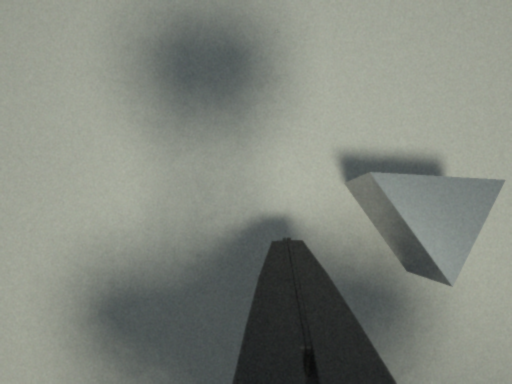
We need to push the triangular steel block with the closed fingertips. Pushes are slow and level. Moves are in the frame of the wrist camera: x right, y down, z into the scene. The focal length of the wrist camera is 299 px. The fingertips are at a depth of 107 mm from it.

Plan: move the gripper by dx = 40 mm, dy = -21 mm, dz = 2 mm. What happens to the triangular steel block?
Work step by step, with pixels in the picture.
The push goes from [286, 254] to [396, 196].
In the picture, it goes mostly right.
The center of mass is at [418, 213].
The push's line passes above the center of mass.
Pushing right, above the center of mass, turns it clockwise.
Answer: It slides, and turns clockwise by about 20° (seen from above).

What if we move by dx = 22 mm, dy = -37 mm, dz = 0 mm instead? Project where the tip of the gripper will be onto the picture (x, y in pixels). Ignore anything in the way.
[347, 150]
